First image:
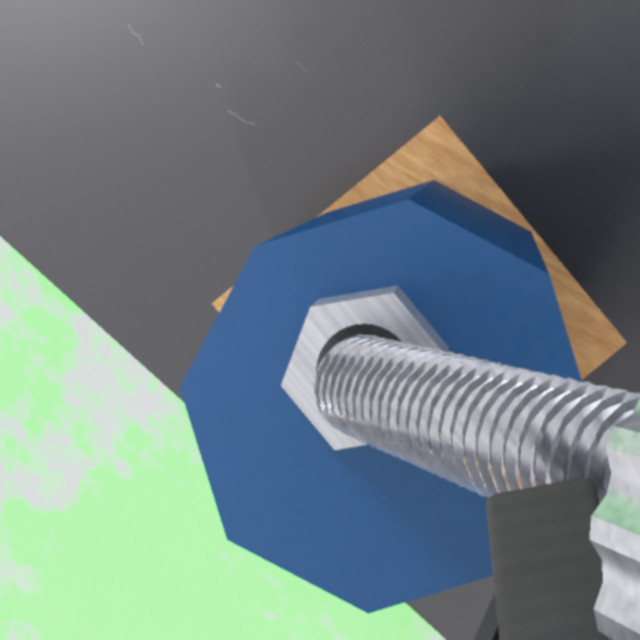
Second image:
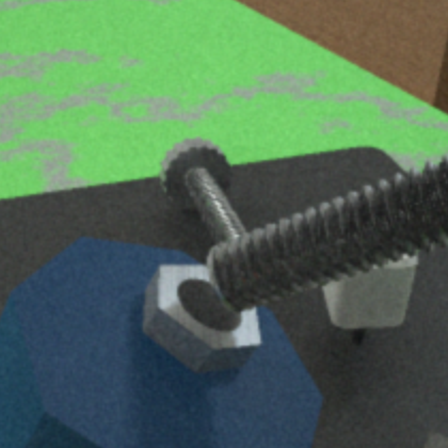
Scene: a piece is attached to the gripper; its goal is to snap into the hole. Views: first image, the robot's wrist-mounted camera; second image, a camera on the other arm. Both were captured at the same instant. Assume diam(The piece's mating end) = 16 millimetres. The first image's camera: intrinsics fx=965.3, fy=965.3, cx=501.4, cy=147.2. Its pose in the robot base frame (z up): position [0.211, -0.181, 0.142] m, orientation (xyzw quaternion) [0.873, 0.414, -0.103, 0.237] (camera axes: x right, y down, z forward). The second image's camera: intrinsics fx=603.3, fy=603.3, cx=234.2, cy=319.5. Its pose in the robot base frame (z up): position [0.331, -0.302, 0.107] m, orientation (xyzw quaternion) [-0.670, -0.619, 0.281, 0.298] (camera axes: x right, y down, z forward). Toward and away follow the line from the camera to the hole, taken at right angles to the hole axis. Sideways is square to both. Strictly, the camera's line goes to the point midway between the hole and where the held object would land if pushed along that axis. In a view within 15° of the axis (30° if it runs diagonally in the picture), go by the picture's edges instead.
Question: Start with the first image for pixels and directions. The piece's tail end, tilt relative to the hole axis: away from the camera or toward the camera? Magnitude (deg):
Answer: toward, 21°
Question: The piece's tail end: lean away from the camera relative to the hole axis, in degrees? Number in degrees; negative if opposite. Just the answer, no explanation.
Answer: -21
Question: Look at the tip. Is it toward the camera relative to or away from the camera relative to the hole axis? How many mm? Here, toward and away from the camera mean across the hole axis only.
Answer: 0.0 mm
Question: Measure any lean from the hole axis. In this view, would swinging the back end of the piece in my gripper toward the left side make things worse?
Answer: No
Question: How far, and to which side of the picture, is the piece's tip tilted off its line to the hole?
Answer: 24° to the left
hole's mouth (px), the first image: [364, 371]
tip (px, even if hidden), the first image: [357, 383]
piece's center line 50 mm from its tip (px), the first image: [523, 437]
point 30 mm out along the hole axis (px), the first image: [335, 424]
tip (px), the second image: [226, 279]
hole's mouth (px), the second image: [210, 304]
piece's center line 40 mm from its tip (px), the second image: [406, 215]
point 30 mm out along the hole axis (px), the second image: [281, 198]
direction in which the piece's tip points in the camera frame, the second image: [-0.83, 0.26, 0.49]
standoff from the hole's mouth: 7.8 mm
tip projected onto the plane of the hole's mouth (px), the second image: [210, 304]
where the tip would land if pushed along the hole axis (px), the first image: [364, 371]
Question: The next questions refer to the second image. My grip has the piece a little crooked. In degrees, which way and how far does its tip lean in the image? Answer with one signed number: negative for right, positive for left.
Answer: 31°
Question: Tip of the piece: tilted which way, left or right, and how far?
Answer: 31° to the left
